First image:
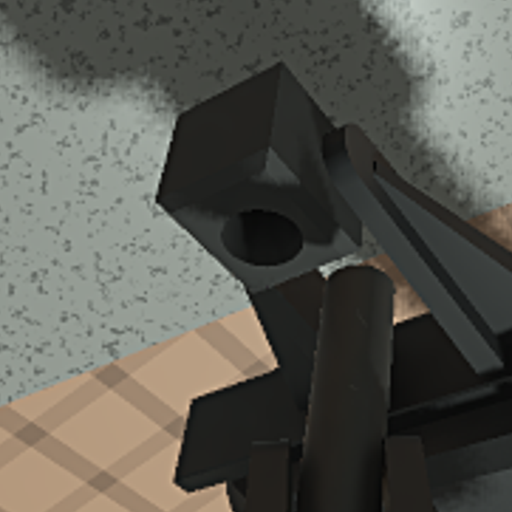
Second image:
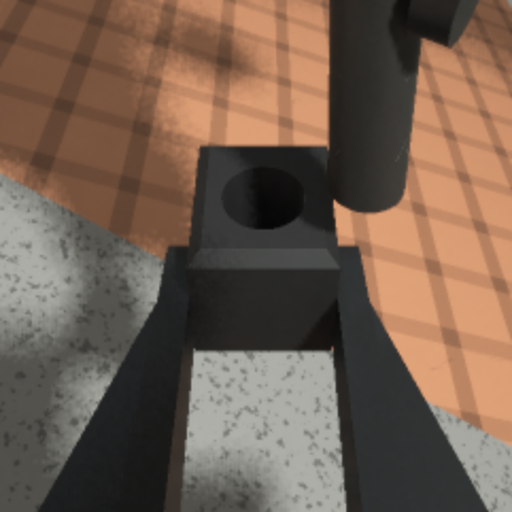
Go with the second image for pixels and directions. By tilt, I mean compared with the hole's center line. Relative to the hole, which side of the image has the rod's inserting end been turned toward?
Right

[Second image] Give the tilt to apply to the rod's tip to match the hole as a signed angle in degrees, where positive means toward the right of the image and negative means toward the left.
-3°

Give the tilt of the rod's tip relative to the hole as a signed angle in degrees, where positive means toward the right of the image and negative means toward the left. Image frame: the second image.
+3°

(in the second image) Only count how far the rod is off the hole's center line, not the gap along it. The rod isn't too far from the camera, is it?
No, it isn't.

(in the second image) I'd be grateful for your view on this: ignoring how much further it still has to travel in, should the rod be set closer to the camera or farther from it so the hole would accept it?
farther

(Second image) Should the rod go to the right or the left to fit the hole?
It should go to the left.
